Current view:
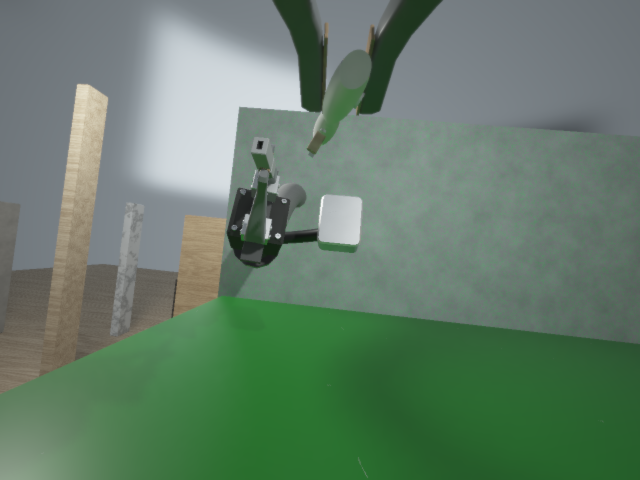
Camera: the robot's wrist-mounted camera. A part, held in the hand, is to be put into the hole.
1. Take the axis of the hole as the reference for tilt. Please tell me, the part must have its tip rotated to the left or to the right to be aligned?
To the right.
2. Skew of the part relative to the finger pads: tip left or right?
left
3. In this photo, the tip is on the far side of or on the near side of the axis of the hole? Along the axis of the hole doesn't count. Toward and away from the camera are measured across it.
near side
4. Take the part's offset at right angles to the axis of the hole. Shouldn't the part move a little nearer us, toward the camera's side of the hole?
No
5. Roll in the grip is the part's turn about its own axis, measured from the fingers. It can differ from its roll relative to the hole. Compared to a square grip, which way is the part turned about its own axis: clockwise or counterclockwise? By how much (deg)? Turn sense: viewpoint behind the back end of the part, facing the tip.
Hard to tell from this view: probably between 44° clockwise and 14° clockwise. I'd look again from closer, or from another side.
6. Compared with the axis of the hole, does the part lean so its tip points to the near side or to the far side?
far side
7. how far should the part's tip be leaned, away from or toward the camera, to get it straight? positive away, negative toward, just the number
-21°
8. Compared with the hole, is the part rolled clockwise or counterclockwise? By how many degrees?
Hard to tell from this view: somewhere between 40° clockwise and 11° clockwise. A closer look or another angle would help.
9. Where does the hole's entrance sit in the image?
[259, 145]
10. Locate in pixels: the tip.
[312, 152]
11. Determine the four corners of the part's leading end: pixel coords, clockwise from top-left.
[313, 146], [317, 149], [312, 158], [308, 155]
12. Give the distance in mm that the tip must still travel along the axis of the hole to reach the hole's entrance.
3.7 mm
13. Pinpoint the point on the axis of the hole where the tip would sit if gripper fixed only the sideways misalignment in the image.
[258, 140]
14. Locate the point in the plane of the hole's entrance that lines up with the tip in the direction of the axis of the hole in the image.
[313, 157]
